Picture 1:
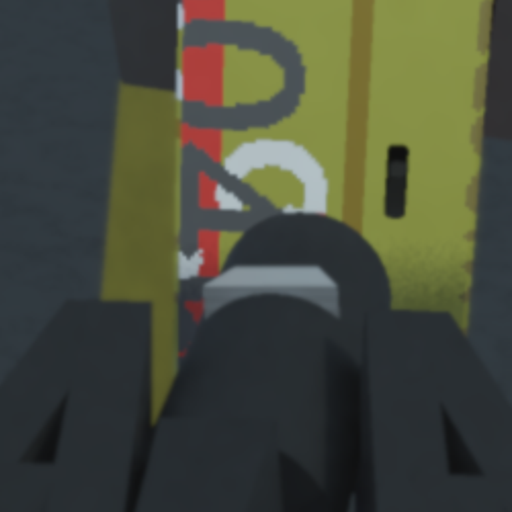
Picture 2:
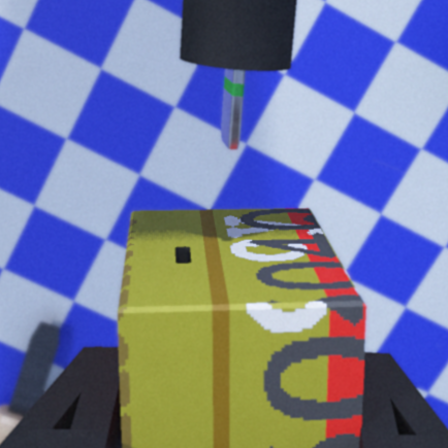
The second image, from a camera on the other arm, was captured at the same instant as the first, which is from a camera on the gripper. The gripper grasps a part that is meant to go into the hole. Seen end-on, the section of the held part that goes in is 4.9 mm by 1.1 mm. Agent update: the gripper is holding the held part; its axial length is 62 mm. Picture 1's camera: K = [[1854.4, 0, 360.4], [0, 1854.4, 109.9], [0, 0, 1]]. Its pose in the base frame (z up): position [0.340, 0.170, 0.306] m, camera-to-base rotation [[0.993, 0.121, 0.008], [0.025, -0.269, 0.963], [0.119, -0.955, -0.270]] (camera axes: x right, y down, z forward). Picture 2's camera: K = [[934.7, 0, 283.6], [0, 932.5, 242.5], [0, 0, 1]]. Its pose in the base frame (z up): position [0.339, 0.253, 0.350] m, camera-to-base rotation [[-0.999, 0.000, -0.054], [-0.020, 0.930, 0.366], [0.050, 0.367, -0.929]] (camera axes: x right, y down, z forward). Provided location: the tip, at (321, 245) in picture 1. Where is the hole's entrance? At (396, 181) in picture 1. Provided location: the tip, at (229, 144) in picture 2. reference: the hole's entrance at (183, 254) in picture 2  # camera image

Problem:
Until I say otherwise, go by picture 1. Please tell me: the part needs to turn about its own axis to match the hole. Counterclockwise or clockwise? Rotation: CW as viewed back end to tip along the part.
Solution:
clockwise
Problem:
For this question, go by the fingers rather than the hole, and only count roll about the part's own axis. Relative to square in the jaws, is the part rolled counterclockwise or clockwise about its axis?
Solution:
counterclockwise
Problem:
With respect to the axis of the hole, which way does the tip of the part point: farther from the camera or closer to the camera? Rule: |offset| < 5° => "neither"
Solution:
neither
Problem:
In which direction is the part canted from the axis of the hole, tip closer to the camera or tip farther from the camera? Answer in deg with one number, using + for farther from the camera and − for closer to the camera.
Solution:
+1
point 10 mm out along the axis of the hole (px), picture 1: (393, 244)
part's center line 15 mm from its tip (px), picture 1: (286, 356)
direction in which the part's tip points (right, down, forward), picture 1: [0.11, -0.33, 0.94]
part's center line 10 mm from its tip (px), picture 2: (237, 32)
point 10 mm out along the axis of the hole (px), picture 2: (181, 149)
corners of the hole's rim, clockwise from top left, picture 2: (174, 246), (190, 246), (191, 263), (175, 263)
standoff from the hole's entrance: 10 mm
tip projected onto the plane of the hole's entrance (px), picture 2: (229, 253)
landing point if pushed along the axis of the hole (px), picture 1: (330, 180)
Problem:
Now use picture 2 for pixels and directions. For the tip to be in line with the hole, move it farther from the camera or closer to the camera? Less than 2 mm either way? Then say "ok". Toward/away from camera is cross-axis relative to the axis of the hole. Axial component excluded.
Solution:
ok
